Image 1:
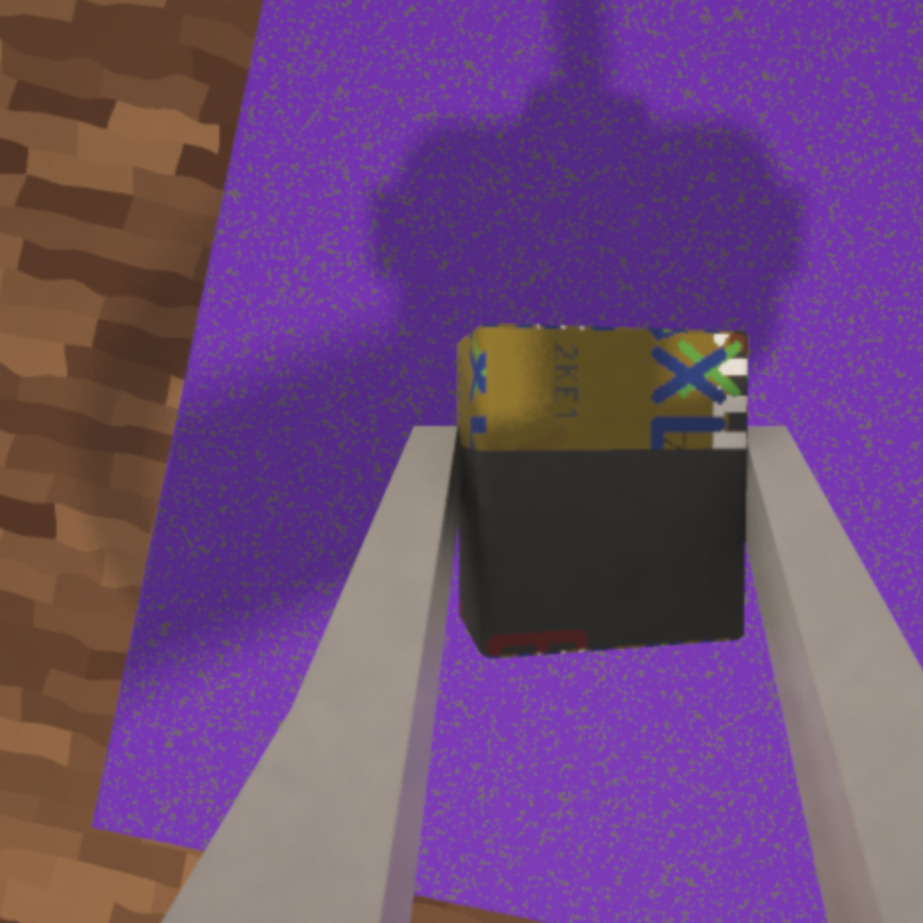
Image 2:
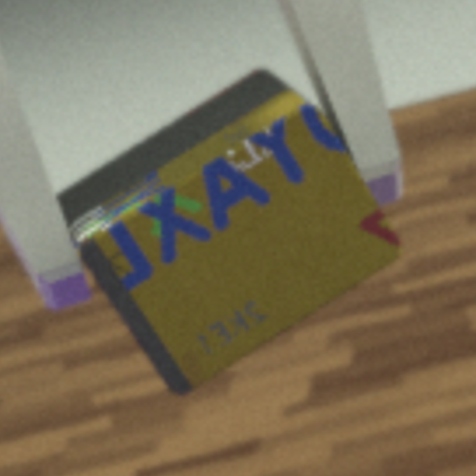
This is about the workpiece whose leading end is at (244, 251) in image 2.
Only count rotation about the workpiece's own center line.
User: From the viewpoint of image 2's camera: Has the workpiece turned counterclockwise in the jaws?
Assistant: yes
